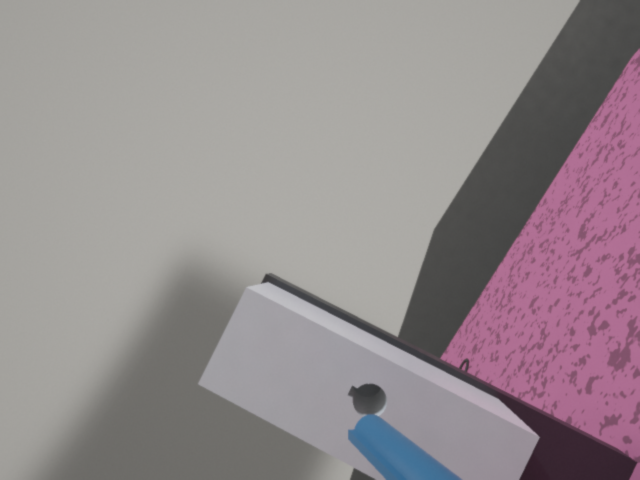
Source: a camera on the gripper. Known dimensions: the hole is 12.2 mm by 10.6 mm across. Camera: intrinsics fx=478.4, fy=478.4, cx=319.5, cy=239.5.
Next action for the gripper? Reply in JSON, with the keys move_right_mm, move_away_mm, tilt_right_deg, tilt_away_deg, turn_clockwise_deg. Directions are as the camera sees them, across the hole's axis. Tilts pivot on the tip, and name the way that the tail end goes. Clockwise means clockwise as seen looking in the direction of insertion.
{"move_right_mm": 0.9, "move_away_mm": -4.0, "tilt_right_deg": -19, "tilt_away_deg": -1, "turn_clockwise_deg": 26}
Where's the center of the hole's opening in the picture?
x=369, y=400
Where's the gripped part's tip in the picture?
x=370, y=432
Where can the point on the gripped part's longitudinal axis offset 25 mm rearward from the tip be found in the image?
x=410, y=468
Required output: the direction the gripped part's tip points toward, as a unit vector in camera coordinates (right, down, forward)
[-0.26, 0.07, 0.96]
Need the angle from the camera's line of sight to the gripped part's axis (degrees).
27°
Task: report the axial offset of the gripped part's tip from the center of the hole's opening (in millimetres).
16.3 mm
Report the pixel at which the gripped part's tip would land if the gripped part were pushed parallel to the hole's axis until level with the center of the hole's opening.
x=368, y=414
